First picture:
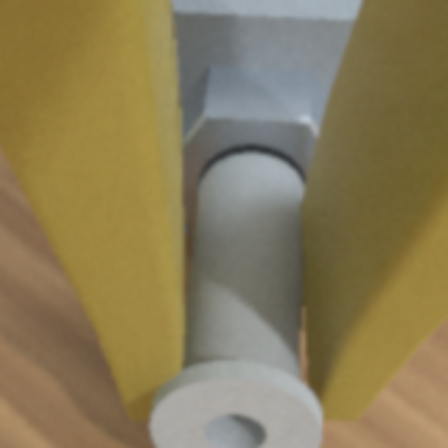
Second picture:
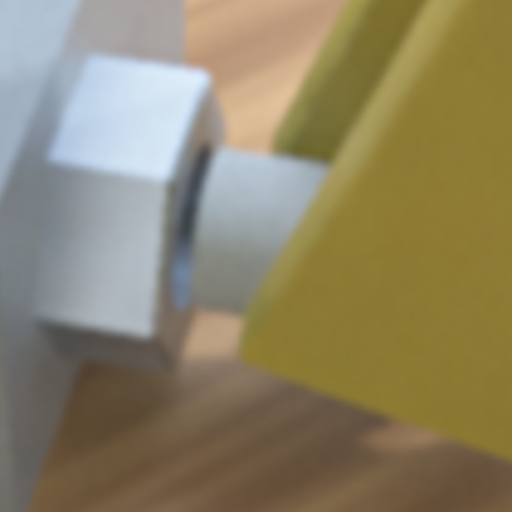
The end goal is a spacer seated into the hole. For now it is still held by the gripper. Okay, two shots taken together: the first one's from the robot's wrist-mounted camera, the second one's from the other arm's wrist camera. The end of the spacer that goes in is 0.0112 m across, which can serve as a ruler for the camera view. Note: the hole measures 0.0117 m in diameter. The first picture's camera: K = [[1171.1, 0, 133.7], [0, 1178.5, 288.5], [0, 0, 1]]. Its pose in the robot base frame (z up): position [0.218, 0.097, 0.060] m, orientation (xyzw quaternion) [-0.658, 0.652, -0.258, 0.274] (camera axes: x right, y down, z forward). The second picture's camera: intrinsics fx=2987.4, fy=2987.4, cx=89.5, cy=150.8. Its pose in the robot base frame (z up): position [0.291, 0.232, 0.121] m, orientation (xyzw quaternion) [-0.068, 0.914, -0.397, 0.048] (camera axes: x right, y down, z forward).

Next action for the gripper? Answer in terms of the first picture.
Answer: It's lined up and straight, so slide it straight in.
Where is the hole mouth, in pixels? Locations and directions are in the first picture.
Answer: [252, 187]
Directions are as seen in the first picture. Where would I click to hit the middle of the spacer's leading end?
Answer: [252, 194]
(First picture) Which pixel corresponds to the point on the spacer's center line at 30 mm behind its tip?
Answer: [236, 418]
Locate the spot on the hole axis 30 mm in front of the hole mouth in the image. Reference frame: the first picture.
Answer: [237, 407]
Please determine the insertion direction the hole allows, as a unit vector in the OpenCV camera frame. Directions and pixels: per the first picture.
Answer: [0.11, -0.71, 0.69]
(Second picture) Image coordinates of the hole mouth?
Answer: [193, 226]
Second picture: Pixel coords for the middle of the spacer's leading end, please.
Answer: [210, 229]
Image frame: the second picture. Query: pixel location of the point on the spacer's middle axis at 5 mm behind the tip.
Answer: [281, 240]
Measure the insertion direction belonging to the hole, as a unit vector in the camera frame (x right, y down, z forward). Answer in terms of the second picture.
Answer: [-0.97, -0.15, 0.21]
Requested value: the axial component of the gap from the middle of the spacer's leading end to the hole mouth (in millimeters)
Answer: 1.2 mm
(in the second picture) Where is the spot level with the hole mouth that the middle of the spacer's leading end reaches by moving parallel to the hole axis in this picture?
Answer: [193, 226]
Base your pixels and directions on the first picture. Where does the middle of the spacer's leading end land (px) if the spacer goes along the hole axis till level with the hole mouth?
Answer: [252, 187]
